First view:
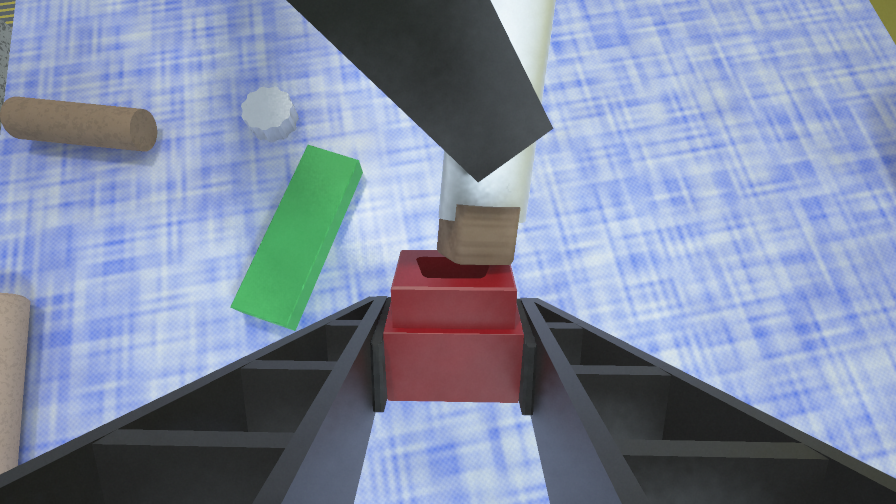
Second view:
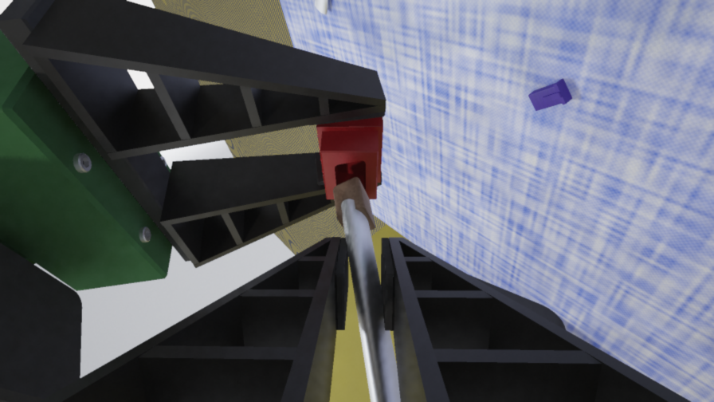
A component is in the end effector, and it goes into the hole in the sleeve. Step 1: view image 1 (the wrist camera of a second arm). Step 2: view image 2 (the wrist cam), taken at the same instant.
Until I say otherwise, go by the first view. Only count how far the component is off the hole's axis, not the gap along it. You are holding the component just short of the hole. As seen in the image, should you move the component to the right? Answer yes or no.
No
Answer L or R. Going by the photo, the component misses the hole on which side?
R
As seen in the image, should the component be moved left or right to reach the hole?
Left
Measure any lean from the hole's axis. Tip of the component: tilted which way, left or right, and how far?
5° to the left
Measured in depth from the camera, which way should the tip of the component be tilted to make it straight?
Away from the camera
